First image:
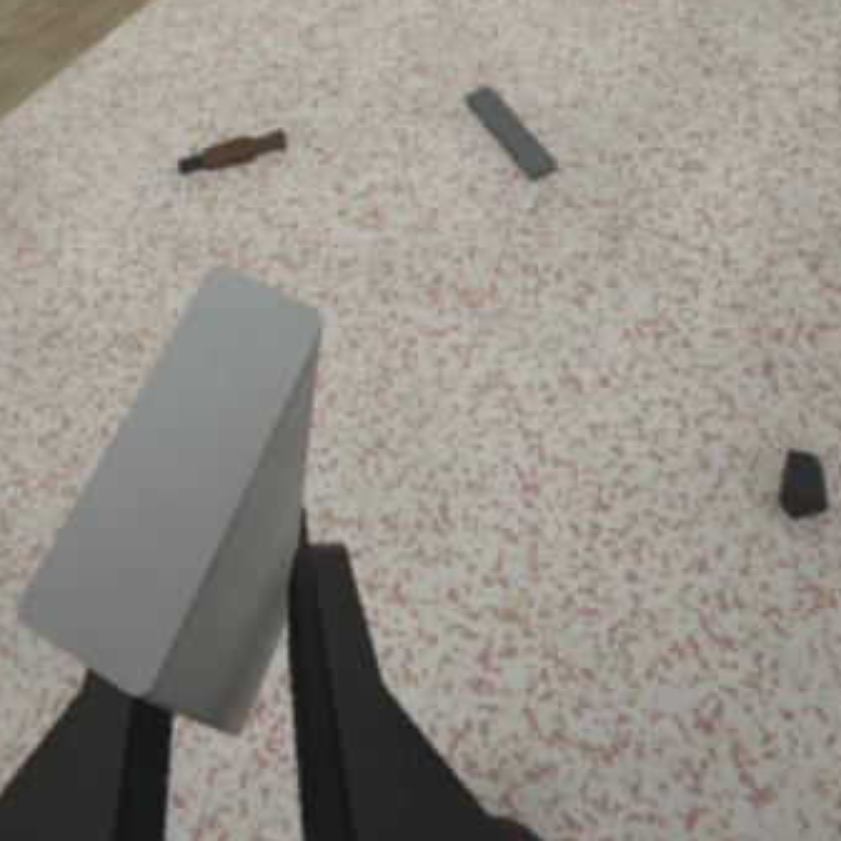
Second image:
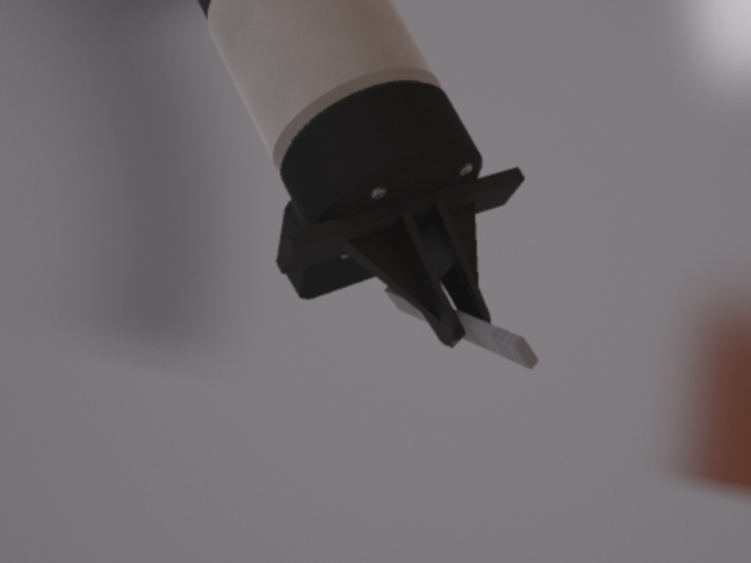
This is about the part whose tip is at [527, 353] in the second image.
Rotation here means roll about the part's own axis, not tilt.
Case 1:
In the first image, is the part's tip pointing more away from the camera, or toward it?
Away
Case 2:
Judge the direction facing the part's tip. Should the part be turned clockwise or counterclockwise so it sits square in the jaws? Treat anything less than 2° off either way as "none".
Clockwise
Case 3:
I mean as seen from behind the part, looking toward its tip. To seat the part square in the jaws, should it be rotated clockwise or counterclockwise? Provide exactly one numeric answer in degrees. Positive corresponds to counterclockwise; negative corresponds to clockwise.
28.0
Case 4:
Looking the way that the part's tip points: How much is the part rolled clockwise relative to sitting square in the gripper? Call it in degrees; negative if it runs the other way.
28.0
